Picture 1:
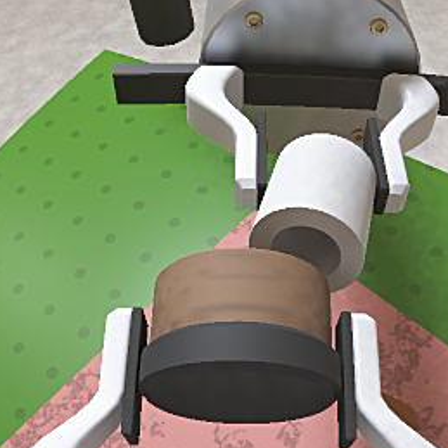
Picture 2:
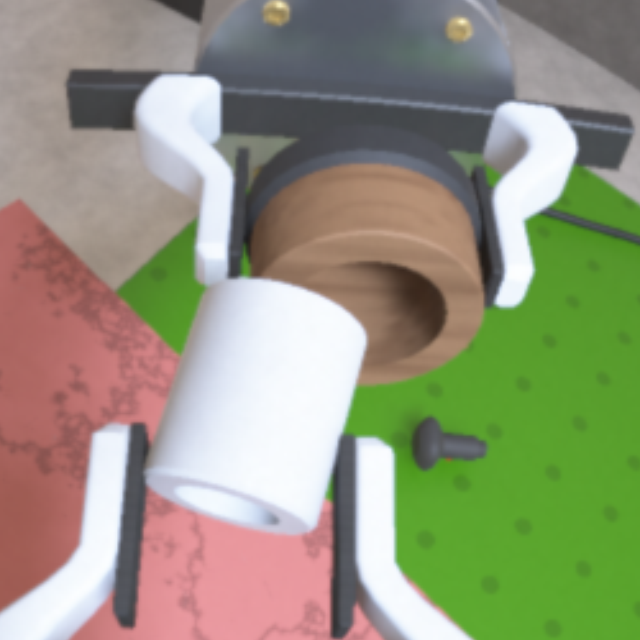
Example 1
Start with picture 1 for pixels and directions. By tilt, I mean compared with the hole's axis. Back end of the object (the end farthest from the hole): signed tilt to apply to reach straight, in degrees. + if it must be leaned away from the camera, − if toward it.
-16.9°

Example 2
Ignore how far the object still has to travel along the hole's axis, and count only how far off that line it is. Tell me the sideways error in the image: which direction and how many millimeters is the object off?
Right, 14 mm

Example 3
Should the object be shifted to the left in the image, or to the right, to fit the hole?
It should be shifted to the left.

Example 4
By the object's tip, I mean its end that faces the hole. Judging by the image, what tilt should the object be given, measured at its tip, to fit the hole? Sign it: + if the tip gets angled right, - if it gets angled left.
12.6°

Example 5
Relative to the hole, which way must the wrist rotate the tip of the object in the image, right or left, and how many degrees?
Right, 12.6 degrees

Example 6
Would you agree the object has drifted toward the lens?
Yes

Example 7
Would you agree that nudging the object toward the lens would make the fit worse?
Yes
